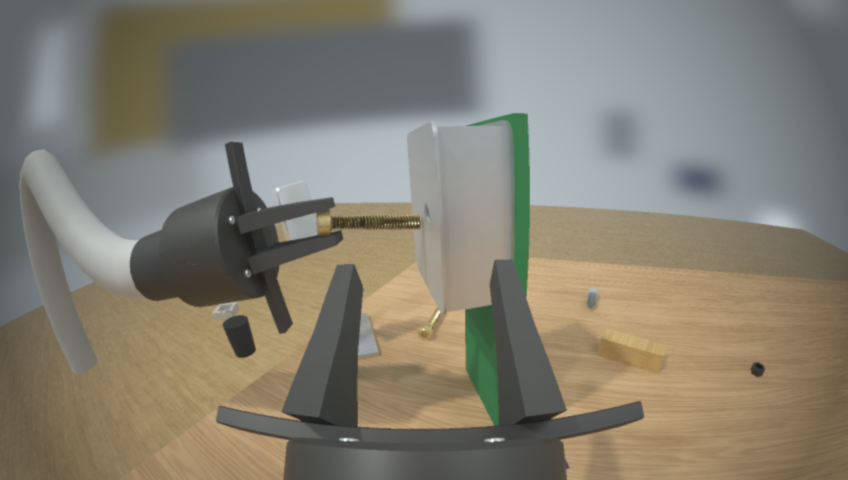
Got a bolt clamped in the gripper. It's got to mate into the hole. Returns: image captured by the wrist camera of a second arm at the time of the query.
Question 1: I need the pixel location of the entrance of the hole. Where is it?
(426, 214)

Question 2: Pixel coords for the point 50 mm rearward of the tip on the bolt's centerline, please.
(339, 222)

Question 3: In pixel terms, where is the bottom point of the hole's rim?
(427, 223)

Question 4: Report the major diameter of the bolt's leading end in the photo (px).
15 px

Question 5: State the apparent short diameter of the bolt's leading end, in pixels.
4 px

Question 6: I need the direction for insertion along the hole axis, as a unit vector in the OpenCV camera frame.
[0.98, -0.12, 0.17]

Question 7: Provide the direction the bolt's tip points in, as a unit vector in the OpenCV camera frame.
[0.96, -0.03, 0.27]

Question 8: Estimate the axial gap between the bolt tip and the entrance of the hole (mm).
1.9 mm

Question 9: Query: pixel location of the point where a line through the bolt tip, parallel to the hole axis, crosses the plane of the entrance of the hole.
(422, 221)

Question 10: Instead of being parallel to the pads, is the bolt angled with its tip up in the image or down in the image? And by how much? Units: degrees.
down, 13°

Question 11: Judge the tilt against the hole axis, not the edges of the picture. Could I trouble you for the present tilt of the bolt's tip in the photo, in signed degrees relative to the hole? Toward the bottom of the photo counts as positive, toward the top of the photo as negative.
+6°

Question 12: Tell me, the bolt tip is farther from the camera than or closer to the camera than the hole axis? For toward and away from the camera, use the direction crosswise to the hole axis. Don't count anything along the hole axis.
farther

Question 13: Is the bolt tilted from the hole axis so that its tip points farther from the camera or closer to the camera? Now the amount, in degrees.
farther, 5°
